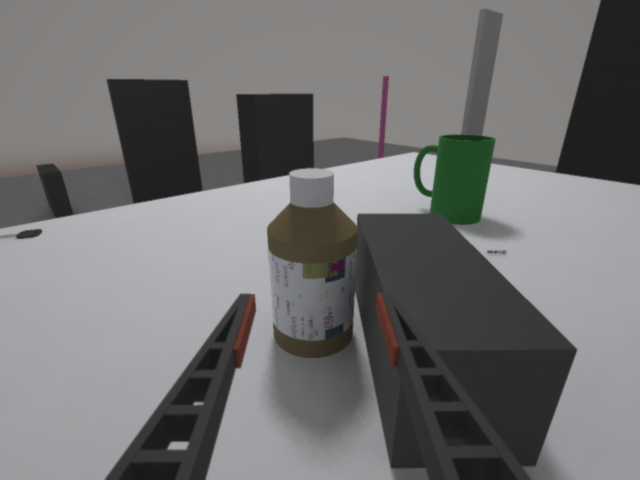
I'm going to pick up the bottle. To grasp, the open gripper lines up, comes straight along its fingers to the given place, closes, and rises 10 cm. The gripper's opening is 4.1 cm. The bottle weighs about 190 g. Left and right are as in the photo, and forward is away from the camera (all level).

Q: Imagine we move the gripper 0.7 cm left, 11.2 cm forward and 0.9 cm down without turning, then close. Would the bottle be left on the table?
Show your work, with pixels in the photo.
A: Open fingertips: [275, 217] and [339, 216]
Their height above the table: 9.3 cm
Way in: a finger hits the bottle at [340, 227].
Answer: Yes.
